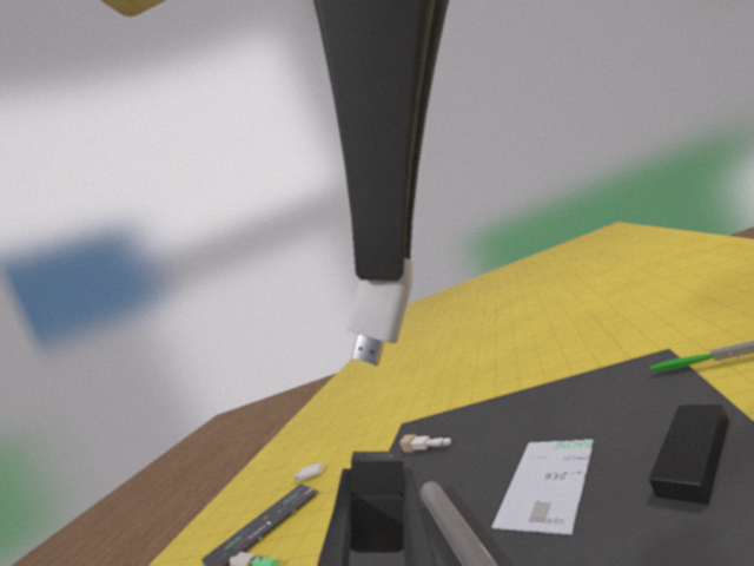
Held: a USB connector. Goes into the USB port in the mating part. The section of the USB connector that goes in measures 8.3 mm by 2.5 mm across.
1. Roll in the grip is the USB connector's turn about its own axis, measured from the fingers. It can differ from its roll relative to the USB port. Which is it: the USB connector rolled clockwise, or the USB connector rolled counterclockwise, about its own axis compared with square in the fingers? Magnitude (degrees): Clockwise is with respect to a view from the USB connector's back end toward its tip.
Clockwise, 12 deg
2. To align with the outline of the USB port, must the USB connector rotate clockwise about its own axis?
No
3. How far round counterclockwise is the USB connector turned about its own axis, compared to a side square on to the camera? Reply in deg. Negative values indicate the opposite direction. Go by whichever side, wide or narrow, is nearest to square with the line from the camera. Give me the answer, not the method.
-22
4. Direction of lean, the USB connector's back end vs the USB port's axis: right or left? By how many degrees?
Right, 15 deg
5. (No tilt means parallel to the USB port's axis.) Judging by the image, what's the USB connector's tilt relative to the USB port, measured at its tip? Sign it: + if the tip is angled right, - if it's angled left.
-15°
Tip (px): (364,362)
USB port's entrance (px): (376,455)
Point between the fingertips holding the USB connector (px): (383,278)
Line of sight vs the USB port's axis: 71 deg
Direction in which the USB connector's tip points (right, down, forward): [-0.26, 0.96, -0.10]
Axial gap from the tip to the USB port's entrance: 24.9 mm
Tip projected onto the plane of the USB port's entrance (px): (364,455)
